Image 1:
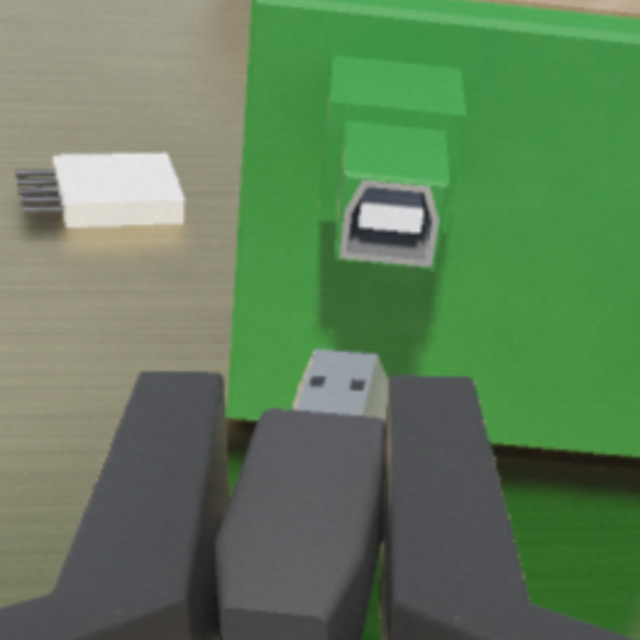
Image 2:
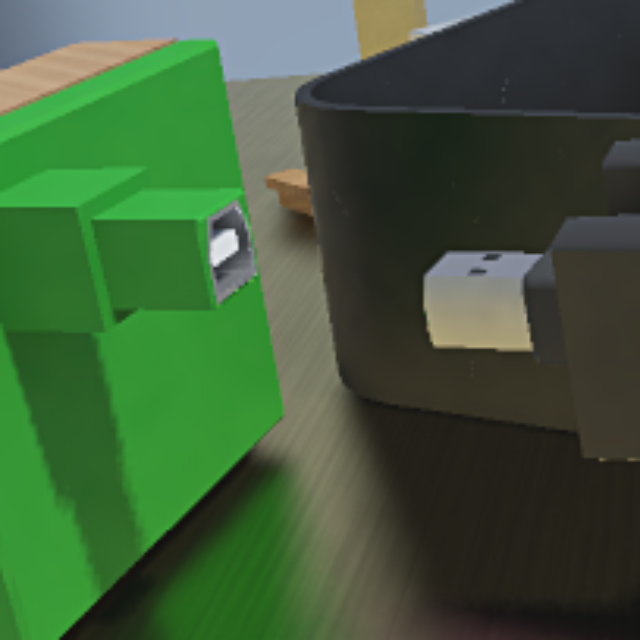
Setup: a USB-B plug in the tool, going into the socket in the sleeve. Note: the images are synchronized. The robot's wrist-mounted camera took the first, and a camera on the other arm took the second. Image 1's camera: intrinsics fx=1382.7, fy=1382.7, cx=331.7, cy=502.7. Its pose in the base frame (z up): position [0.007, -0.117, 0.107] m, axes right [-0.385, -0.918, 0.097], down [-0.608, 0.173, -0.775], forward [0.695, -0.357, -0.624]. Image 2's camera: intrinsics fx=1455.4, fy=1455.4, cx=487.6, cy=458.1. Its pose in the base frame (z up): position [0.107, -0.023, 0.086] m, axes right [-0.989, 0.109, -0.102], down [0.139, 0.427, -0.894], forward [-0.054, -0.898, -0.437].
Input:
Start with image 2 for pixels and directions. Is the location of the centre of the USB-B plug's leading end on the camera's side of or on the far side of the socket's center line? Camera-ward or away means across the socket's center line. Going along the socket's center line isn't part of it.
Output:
Camera's side

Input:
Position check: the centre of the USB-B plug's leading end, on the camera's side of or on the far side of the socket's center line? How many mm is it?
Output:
Camera's side, 2 mm

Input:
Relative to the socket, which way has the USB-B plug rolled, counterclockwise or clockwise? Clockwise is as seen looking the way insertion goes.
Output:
Counterclockwise

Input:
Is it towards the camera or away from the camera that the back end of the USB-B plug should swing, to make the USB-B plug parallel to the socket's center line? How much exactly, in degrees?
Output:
Away, 7°

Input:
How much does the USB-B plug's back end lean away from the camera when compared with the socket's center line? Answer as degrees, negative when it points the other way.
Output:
-7

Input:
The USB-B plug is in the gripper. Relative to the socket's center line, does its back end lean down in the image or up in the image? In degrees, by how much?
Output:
Down, 1°
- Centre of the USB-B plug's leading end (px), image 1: x=346, y=385
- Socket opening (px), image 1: x=390, y=223
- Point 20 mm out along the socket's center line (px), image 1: x=392, y=323
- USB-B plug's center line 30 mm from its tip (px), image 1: x=289, y=593
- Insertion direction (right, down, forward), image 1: [0.03, -0.63, 0.78]
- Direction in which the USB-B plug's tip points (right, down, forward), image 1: [0.15, -0.58, 0.80]
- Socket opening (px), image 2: x=230, y=249
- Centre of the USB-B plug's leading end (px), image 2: x=441, y=296
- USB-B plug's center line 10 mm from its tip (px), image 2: x=529, y=298
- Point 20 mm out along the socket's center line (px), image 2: x=399, y=249
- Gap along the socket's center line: 26 mm
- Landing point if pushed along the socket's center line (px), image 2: x=220, y=292
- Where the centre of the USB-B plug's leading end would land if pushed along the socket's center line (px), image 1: x=350, y=250
